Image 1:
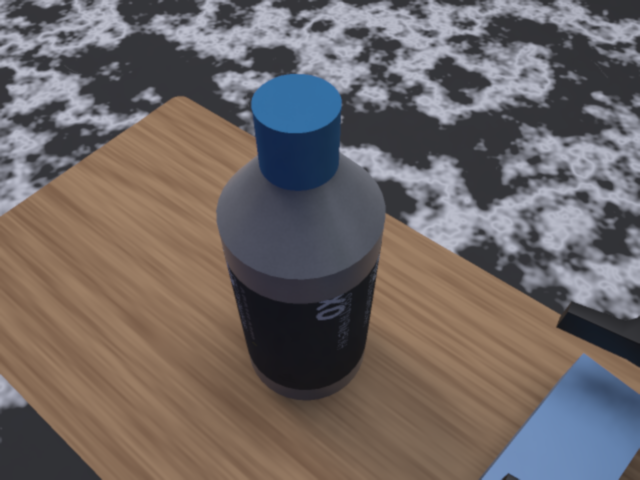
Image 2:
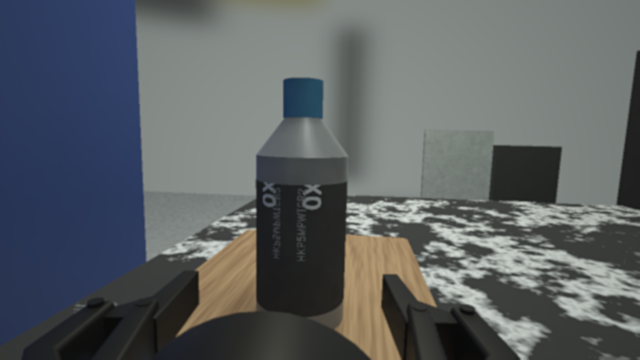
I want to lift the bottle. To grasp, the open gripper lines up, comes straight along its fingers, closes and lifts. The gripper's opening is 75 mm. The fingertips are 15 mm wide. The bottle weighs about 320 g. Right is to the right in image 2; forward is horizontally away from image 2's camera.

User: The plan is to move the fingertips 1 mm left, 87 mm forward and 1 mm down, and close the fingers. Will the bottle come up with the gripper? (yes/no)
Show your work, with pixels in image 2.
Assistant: Open fingertips: (244, 231) and (356, 233)
Their height above the table: 69 mm
Way in: clear.
The fingers overlap it by 11 mm from their tips.
They only catch its edge, so the first finger pushes it aside.
Answer: no

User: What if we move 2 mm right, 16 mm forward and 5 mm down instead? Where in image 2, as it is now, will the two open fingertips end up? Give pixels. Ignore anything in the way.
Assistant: (216, 282) and (379, 285)

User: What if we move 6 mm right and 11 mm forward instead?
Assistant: (220, 277) and (389, 280)

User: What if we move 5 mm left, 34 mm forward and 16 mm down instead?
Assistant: (214, 287) and (359, 289)

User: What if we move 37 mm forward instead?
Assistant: (224, 256) and (368, 259)

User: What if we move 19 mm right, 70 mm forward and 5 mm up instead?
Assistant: (269, 229) and (391, 231)

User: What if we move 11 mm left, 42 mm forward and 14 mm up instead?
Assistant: (206, 226) and (347, 229)

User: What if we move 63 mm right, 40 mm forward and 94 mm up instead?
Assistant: (351, 73) and (502, 77)
